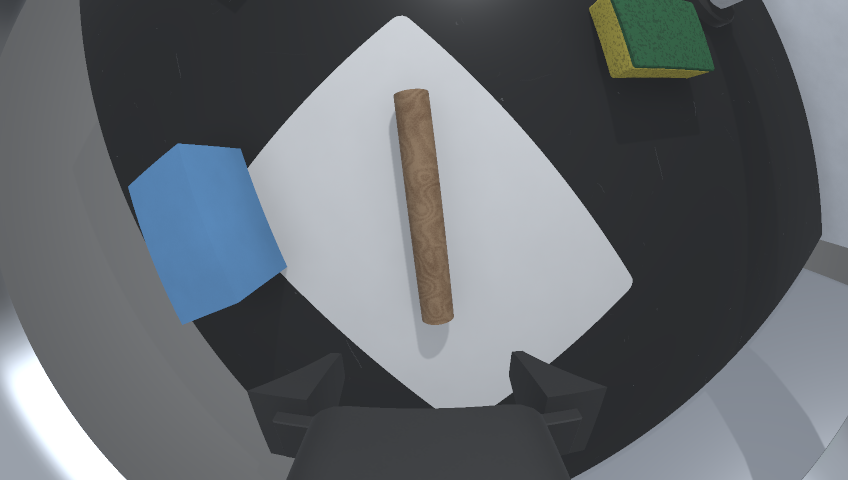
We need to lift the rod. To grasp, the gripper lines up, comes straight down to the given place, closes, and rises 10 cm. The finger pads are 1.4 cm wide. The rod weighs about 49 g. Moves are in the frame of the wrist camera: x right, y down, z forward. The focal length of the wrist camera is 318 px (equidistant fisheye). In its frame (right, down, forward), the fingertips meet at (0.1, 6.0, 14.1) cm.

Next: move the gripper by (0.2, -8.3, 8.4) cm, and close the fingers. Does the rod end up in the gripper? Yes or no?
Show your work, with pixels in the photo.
Open fingertips: (372, 208) and (484, 207)
Their height above the table: 1.1 cm
Way in: clear.
The fingers overlap it by 1.4 cm from their tips.
Width at the pads: 2.6 cm
Once gripped, the pads press on it about 5° from head-on.
Weight: about 49 g
Center of mass: (425, 209), 0.2 cm horizontally from the middle of where it's gripped
The pads can hold that.
Answer: Yes

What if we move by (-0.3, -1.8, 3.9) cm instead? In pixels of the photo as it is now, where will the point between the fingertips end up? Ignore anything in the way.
(421, 311)

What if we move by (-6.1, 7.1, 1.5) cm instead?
(325, 455)

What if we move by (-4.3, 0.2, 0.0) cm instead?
(337, 367)

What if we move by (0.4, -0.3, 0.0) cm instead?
(435, 361)

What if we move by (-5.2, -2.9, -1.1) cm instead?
(308, 310)

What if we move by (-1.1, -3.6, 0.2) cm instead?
(403, 291)

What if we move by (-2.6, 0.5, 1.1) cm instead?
(375, 366)

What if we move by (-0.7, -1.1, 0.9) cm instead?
(412, 338)
